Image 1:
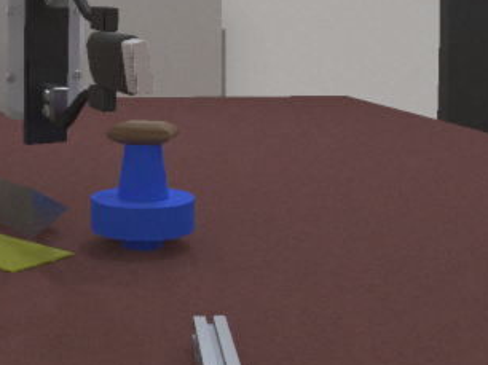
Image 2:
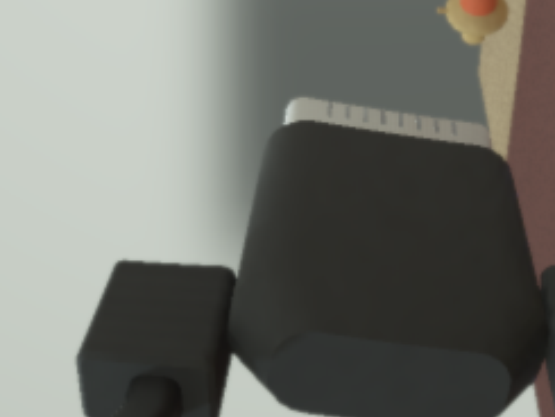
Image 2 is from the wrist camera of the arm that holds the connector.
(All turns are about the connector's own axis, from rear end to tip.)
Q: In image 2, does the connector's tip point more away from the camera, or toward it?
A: away
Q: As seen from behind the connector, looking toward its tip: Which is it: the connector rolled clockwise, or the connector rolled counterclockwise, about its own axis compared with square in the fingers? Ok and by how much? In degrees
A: 10.1° clockwise
